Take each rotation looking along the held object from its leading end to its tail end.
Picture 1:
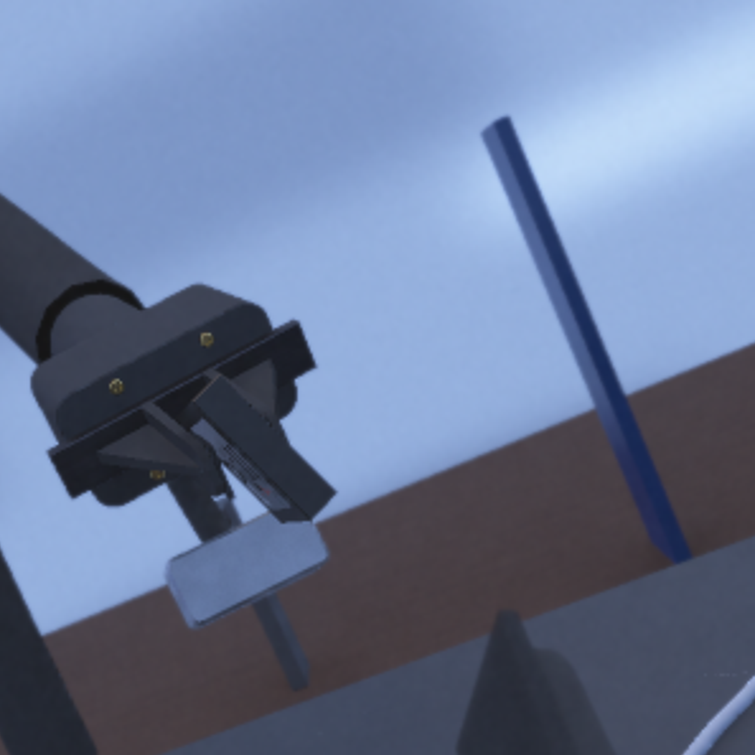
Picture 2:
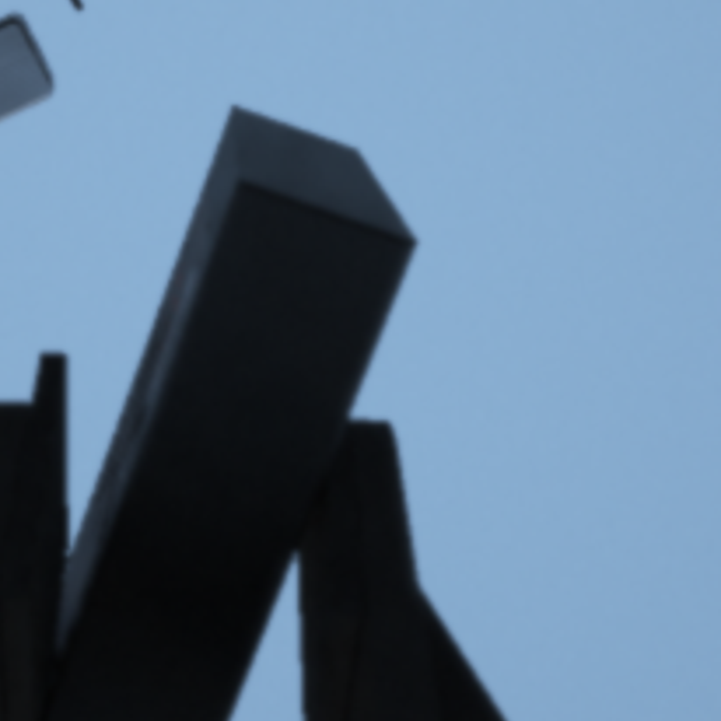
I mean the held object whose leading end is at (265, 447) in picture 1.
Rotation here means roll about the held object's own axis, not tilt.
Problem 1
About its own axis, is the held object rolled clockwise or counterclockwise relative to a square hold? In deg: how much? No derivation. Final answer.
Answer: counterclockwise, 17 degrees
